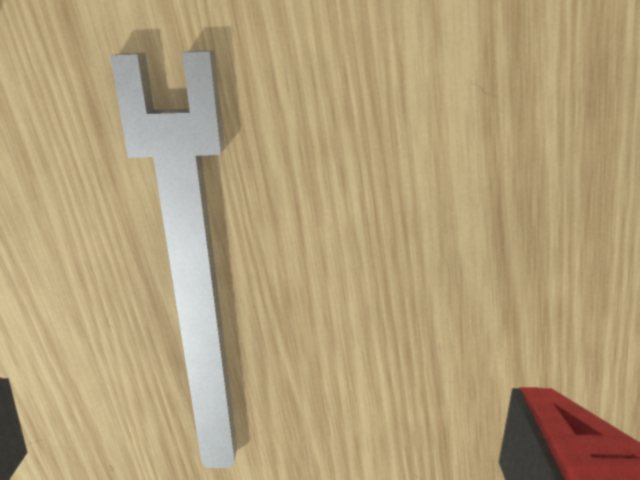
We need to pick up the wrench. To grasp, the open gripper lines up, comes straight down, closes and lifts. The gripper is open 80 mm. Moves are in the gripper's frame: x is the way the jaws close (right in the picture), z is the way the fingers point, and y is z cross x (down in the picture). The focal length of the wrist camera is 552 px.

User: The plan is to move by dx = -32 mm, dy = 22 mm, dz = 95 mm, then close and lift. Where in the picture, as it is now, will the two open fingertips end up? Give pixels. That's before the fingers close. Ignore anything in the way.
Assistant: (83, 273) and (318, 277)

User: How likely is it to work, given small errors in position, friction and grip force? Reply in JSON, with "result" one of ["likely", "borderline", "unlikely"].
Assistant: {"result": "borderline"}

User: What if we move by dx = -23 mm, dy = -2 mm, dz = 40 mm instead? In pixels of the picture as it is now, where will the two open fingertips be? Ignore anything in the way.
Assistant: (7, 288) and (353, 295)

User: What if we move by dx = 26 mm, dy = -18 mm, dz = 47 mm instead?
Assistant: (221, 217) and (568, 223)
